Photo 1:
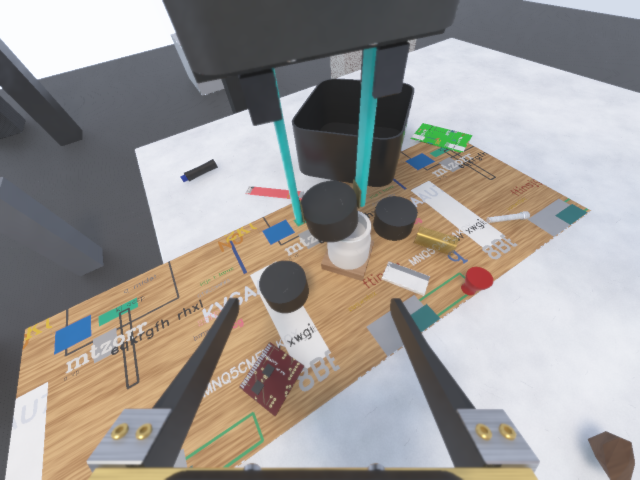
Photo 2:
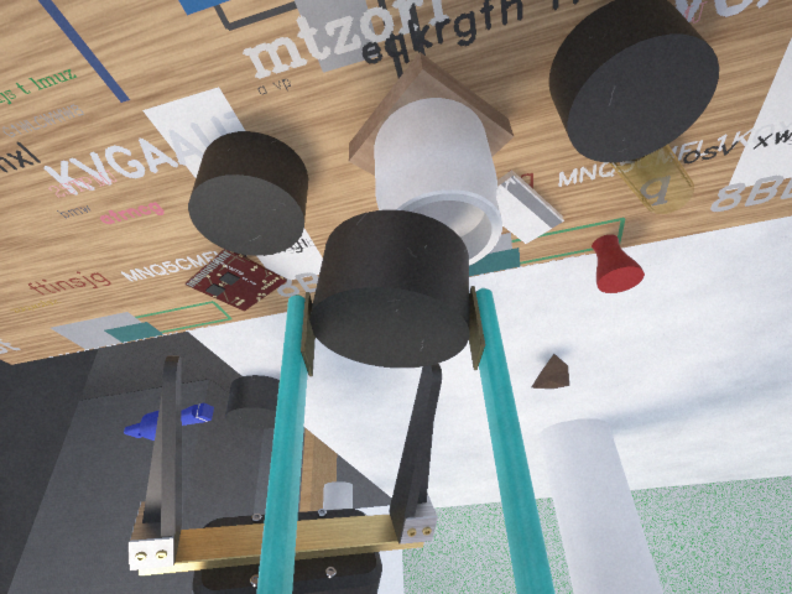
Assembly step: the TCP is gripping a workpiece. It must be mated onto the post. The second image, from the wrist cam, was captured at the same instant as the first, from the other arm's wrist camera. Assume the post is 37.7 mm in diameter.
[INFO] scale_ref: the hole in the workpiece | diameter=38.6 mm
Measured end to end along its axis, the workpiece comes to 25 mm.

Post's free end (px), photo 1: [349, 224]
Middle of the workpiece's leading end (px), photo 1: [332, 220]
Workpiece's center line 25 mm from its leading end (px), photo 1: [327, 201]
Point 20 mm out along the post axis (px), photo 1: [350, 208]
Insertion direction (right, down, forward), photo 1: [0.08, 0.58, 0.81]
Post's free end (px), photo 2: [442, 237]
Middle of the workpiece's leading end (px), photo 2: [396, 260]
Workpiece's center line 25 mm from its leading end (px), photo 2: [388, 332]
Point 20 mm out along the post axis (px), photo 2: [449, 287]
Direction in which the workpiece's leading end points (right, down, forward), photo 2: [0.10, -0.82, 0.56]
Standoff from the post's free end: 9.8 mm
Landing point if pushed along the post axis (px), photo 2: [394, 236]
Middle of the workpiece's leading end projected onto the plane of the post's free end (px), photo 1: [332, 228]
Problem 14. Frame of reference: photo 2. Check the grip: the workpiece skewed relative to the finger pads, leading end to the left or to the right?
Right
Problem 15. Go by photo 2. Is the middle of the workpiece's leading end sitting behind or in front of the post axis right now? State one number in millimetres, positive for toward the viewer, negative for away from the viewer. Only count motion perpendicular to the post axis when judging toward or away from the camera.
2.8
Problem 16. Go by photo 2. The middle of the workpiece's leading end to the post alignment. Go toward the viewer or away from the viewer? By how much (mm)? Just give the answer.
Away, 2.8 mm
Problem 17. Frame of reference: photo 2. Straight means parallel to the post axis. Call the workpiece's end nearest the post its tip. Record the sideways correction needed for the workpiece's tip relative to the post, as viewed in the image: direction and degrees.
Left, 8°
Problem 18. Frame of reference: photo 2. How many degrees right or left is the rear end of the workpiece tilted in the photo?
8° left.
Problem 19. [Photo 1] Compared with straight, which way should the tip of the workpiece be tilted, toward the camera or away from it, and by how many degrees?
Toward the camera, 4°
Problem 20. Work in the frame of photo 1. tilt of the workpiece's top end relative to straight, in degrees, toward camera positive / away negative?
+4°
